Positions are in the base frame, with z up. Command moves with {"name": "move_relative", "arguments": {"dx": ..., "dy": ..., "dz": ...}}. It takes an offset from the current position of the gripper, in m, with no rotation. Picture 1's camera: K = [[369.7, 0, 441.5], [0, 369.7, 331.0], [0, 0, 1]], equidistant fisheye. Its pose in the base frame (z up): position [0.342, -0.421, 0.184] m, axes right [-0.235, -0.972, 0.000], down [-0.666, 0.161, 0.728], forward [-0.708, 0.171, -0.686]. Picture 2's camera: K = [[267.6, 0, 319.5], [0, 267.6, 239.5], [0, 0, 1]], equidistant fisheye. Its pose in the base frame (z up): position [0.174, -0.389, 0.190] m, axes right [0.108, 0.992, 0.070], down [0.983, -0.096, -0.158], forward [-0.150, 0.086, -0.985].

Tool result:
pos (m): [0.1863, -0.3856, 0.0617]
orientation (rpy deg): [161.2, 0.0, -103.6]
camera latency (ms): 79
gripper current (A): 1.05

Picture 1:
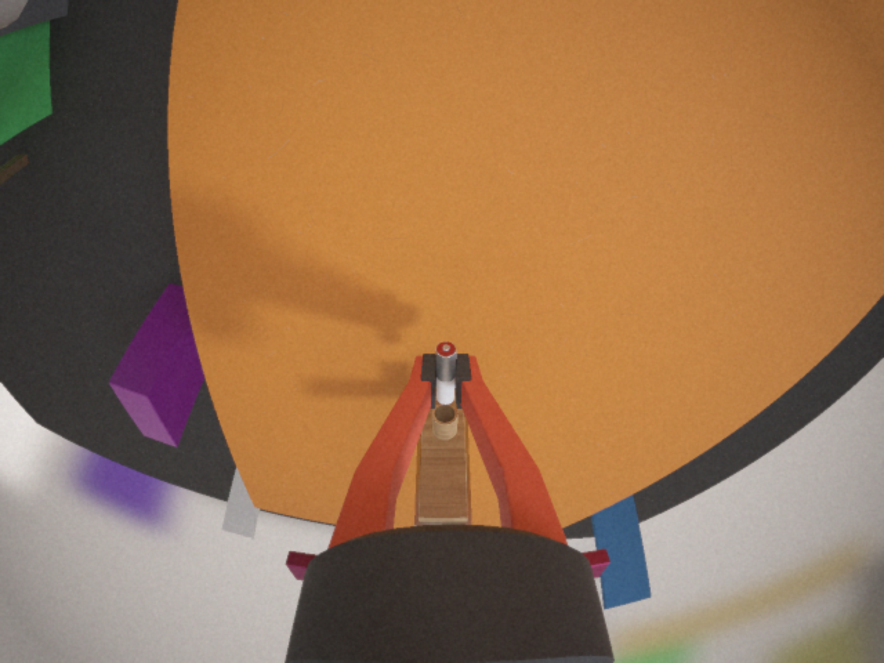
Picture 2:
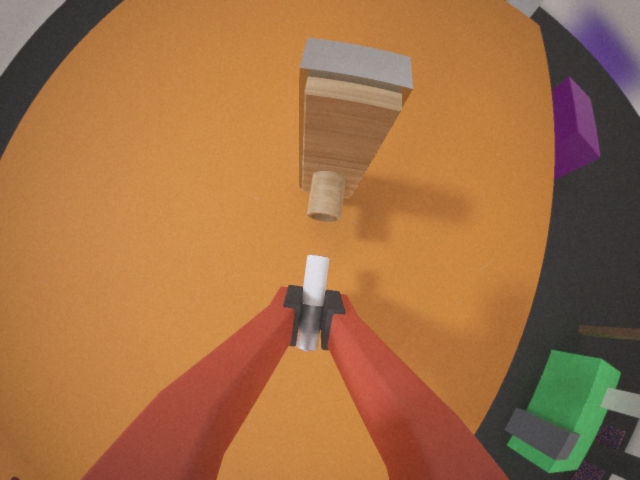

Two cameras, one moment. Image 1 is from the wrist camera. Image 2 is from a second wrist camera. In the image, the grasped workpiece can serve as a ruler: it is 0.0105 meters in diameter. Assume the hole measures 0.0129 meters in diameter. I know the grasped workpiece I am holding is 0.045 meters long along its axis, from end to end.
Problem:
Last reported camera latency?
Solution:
79 ms
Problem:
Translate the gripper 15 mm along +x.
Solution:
{"name": "move_relative", "arguments": {"dx": 0.0150, "dy": 0.0000, "dz": 0.0000}}
